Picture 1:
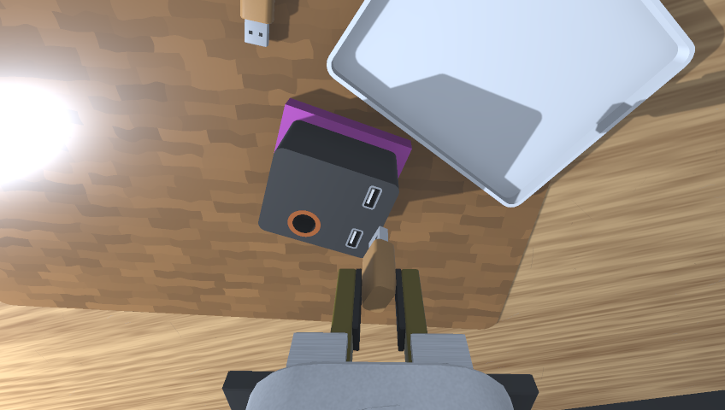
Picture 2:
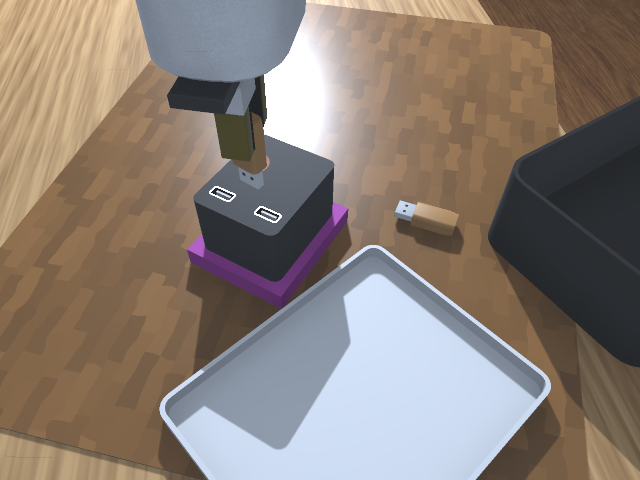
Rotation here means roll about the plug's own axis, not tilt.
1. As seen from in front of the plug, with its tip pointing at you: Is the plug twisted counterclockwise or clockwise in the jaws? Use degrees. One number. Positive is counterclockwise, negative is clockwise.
26
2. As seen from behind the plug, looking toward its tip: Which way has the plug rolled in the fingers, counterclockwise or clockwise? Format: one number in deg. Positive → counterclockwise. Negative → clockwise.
-26
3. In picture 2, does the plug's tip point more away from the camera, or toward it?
away
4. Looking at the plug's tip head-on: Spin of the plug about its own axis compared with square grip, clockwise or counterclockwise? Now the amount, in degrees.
counterclockwise, 26 deg
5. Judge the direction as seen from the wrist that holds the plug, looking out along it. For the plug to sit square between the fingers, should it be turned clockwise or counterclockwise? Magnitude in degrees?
counterclockwise, 26 deg
